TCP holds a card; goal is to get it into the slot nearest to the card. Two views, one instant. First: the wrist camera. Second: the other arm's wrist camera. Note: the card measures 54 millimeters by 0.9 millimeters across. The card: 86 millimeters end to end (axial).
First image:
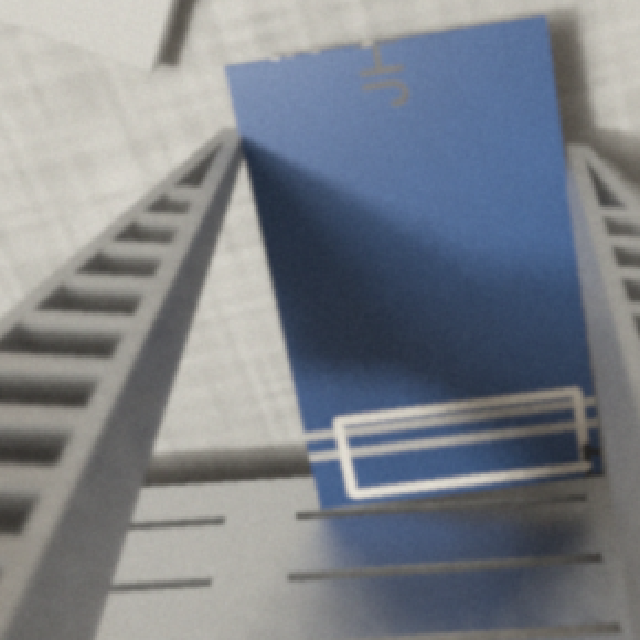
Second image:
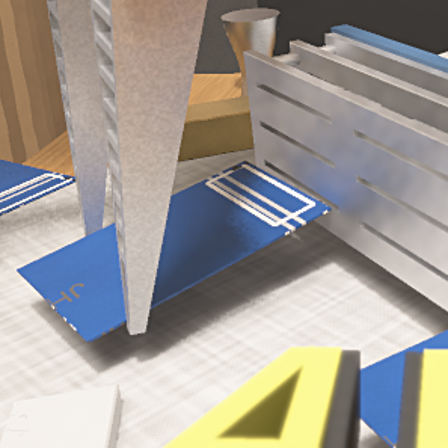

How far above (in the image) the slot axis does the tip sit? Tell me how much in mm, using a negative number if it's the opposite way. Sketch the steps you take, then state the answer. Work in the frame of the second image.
Tip at [286, 183], slot at [299, 184]
Gap along the axis ≈ 3.1 mm
Pushed straight in, it lands at [294, 181]
Its miss has a component of 4.4 px up in the image
Scale that way ≈ 2.81 px/mm
Offset = 4.4 / 2.81 = 1.6 mm
Answer: 1.6

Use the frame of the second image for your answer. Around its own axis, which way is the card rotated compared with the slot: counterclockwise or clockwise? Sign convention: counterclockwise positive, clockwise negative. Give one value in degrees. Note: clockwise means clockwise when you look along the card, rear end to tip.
-3

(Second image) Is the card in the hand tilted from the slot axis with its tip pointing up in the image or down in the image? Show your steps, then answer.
Tip at [286, 183]
50 mm back along its center line: [158, 248]
If it were straight, that would be at [148, 225]
The difference has a component of 25.1 px down in the image
At about 3.08 px/mm, that's 25.1 / 3.08 = 8.1 mm
Its rear end leans asin(8.1 / 50) = 9° that way, so its tip points up in the image
Answer: up

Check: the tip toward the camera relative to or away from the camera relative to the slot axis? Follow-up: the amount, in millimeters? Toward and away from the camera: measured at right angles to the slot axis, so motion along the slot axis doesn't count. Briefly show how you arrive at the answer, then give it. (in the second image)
The second image: tip at [286, 183], slot at [299, 184]
The first image: tip at [460, 492], slot at [441, 506]
Let g be the gap along the axis, d the offset away from the second image's camera, and s the offset downward in the second image
s ≈ -1.5 mm
In the second image it looks 4.3 mm out along the axis: 0.92 g + 0.4 d = 4.3
In the first image it looks 3.9 mm across the axis (right is positive): 0.9 d - 0.43 s = 3.9
Solving: g = 3.1 mm, d = 3.6 mm
Answer: away, 3.6 mm
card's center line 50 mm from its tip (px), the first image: [418, 244]
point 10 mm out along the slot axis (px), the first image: [438, 464]
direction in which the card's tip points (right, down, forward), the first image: [0.16, 0.95, 0.28]
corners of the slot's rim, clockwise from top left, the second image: [264, 159], [338, 206], [338, 212], [264, 165]
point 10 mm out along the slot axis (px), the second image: [273, 192]
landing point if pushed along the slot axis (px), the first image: [461, 505]

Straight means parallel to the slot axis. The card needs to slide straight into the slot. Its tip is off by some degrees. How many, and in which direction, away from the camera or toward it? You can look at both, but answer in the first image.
8 degrees, toward the camera.
